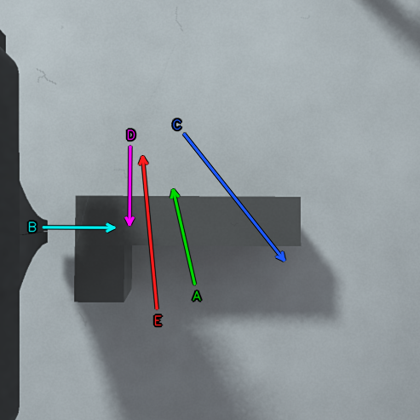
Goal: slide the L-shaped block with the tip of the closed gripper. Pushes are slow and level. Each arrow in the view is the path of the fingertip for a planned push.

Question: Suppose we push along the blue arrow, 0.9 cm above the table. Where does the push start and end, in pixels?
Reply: From (184, 134) to (283, 259)

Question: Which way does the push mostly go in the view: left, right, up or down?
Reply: down

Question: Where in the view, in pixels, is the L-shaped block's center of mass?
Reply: (170, 230)

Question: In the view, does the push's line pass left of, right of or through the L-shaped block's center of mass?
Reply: Right of it

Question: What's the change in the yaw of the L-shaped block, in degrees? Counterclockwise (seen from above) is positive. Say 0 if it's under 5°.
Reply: -28
